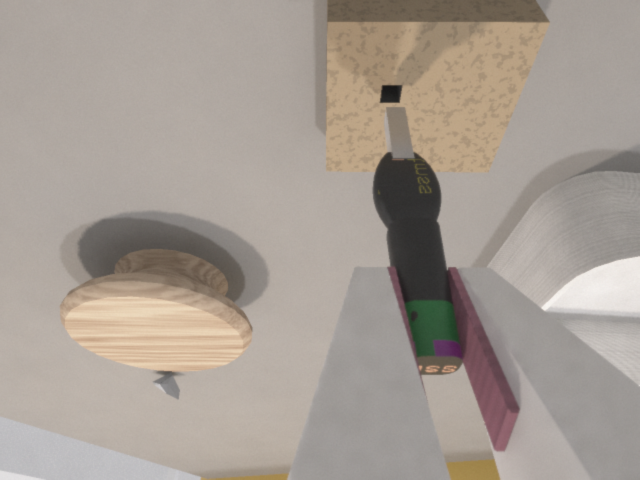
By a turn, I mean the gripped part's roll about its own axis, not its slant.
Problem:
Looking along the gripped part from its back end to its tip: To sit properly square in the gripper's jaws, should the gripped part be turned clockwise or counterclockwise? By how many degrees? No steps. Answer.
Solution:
0°
